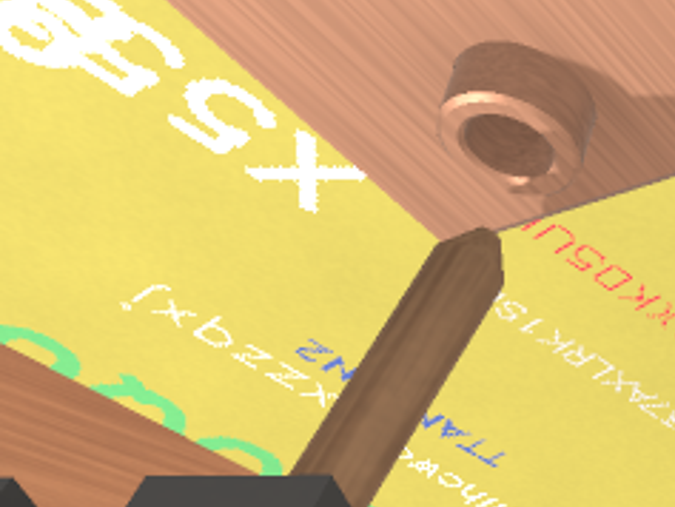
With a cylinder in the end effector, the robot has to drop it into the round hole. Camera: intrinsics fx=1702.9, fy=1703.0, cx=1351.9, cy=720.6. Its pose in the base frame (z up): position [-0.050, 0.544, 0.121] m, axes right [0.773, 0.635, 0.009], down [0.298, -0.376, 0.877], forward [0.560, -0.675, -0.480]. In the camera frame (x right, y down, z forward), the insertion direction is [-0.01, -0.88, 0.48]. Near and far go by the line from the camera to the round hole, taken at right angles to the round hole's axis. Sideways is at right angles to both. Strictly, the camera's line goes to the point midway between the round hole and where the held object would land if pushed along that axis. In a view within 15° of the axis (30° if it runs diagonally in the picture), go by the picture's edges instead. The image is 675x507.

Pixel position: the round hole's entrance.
(508, 150)

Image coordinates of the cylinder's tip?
(489, 234)

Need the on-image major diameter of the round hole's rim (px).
95 px

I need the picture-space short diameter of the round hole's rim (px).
55 px

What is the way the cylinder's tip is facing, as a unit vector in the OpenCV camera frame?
[0.29, -0.88, 0.38]

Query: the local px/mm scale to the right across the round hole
17.9

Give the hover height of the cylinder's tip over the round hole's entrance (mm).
10.0 mm

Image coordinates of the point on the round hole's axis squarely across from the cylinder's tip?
(471, 266)

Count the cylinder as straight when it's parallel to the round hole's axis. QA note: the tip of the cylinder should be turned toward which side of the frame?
Left

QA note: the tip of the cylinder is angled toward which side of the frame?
Right

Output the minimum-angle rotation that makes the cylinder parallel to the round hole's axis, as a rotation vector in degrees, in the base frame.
[-15, 10, 0]

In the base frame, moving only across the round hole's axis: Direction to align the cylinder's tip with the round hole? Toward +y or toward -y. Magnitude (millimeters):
-y, 3.5 mm

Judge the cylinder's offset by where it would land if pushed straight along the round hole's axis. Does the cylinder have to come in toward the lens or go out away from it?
out

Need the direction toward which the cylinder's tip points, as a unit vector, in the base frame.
[0.17, 0.26, -0.95]

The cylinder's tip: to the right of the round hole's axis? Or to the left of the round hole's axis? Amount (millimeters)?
right, 0.4 mm

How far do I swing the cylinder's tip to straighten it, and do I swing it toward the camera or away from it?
14.3°, away from the camera

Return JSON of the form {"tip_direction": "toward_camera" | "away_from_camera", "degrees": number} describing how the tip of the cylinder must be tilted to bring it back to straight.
{"tip_direction": "away_from_camera", "degrees": 14.3}
